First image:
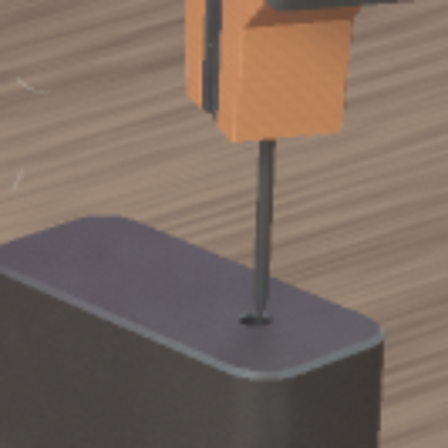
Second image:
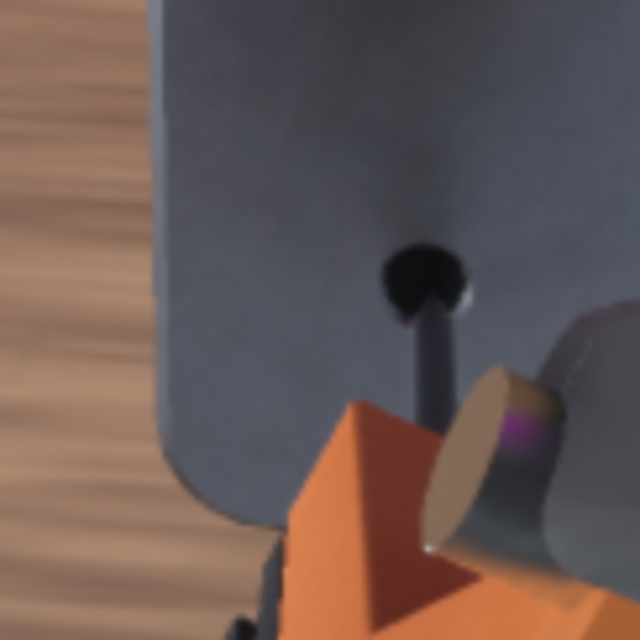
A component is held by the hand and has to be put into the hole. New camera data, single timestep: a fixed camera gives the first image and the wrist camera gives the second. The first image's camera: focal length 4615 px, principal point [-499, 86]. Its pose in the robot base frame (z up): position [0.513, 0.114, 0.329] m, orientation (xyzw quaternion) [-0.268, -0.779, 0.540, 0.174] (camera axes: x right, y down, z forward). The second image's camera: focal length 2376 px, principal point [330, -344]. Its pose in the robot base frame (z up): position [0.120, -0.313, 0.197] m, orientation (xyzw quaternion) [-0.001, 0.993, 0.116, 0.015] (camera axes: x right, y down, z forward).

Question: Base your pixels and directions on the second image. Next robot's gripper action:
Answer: It's lined up and straight, so slide it straight in.
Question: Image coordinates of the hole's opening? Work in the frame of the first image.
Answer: [255, 319]
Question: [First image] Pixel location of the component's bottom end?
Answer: [259, 318]
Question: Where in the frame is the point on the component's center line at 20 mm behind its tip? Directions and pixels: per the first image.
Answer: [266, 172]
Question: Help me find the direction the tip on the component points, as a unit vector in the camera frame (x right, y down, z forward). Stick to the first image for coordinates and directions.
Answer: [0.02, 0.93, 0.36]
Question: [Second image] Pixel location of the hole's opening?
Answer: [425, 286]
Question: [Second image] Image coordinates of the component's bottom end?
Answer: [432, 295]
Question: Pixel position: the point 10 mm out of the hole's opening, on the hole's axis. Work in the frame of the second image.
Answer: [427, 396]
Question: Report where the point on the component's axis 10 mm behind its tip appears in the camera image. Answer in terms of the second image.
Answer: [435, 405]
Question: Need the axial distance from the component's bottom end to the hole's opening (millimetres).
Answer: 0.2 mm
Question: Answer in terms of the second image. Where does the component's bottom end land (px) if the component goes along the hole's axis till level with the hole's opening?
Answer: [432, 293]
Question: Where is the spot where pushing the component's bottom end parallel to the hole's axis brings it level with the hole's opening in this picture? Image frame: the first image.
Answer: [259, 319]
